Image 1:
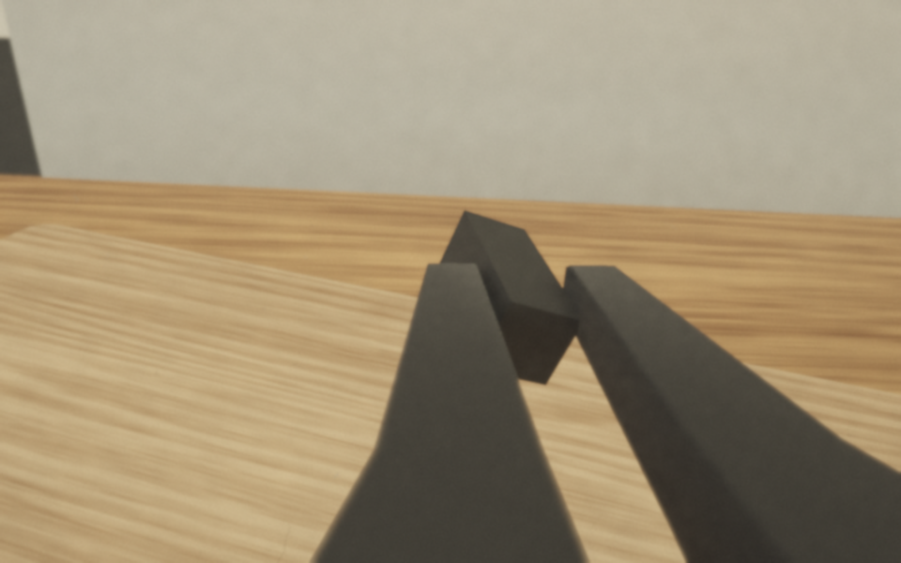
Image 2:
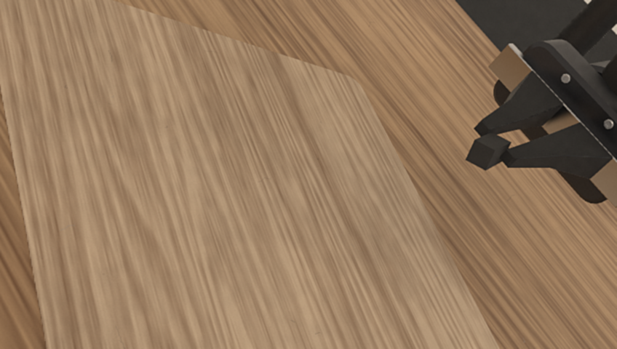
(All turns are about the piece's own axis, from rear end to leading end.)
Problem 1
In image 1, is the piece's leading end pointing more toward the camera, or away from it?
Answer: Away
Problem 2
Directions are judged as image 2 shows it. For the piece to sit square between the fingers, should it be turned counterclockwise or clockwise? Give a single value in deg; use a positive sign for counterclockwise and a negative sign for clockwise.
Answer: -20
